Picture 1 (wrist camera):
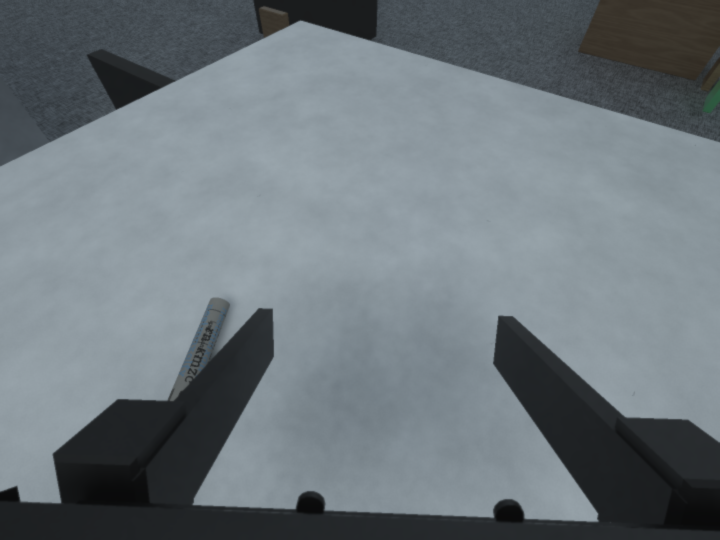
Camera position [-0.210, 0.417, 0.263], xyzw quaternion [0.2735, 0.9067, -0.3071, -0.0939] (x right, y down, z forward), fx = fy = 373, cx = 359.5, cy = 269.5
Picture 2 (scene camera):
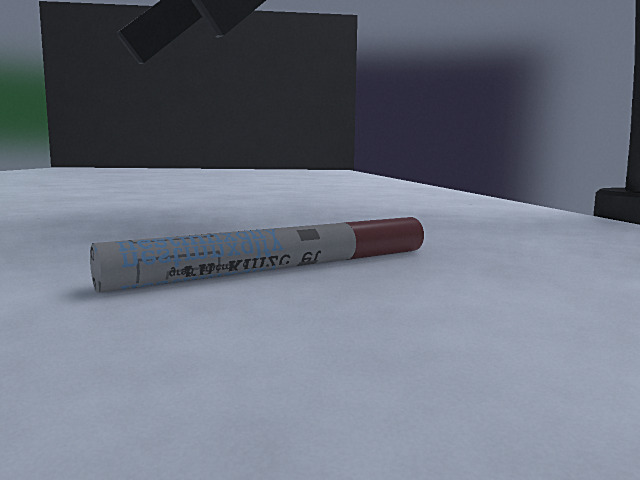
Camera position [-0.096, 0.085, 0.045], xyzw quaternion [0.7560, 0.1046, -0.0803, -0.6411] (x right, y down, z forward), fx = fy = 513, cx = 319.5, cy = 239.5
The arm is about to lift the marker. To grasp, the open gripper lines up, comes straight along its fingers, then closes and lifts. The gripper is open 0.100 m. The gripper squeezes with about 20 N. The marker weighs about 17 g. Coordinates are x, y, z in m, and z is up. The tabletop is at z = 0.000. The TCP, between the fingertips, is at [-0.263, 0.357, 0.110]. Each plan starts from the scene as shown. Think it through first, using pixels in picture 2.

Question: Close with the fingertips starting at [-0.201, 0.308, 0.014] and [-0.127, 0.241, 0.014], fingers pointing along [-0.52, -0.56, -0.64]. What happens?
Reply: Open fingertips: [228, 218] and [350, 253]
Their height above the table: 0.014 m
Way in: clear.
The fingers overlap it by 0.017 m from their tips.
Width at the pads: 0.015 m
Once gripped, the pads press on it head-on.
Weight: about 17 g
Center of mass: [285, 247]
The pads can hold that.
Answer: It's held firmly, and lifts cleanly.

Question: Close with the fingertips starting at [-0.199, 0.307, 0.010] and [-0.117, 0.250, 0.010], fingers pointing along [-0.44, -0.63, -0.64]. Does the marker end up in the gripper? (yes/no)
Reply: Open fingertips: [231, 226] and [387, 261]
Their height above the table: 0.010 m
Way in: clear.
The fingers overlap it by 0.022 m from their tips.
Width at the pads: 0.016 m
Once gripped, the pads press on it about 5° from head-on.
Weight: about 17 g
Center of mass: [285, 247]
The pads can hold that.
Answer: yes

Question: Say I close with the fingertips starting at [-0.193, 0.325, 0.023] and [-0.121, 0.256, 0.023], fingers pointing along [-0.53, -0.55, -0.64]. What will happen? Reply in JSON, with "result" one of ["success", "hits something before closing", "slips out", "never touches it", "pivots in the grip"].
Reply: Open fingertips: [257, 197] and [379, 220]
Their height above the table: 0.023 m
Way in: clear.
The fingers overlap it by 0.002 m from their tips.
They meet a corner or a slope.
That's too steep for friction to hold.
Answer: {"result": "slips out"}

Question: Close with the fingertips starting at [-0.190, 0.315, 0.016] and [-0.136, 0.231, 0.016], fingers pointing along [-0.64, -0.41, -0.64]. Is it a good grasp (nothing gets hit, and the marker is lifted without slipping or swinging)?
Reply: Open fingertips: [255, 213] and [316, 250]
Their height above the table: 0.016 m
Way in: clear.
The fingers overlap it by 0.013 m from their tips.
Width at the pads: 0.016 m
Once gripped, the pads press on it about 20° from head-on.
Weight: about 17 g
Center of mass: [285, 247]
The pads can hold that.
Answer: Yes.

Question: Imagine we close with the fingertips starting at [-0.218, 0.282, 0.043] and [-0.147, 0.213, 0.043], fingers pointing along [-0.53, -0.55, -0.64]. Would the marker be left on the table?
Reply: Open fingertips: [163, 156] and [259, 161]
Their height above the table: 0.043 m
Way in: clear.
Between the pads: nothing. They close 0.023 m to the side of it.
Answer: Yes
